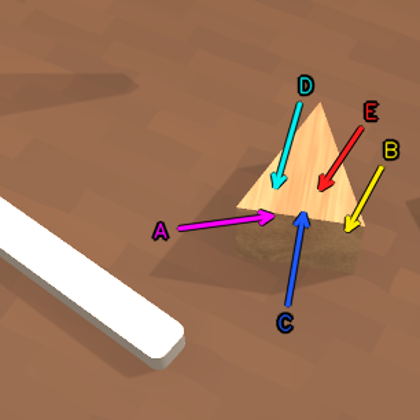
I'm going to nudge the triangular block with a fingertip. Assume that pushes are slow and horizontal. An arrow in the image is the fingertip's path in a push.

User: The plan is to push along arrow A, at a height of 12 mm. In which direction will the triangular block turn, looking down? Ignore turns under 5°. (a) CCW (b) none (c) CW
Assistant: a
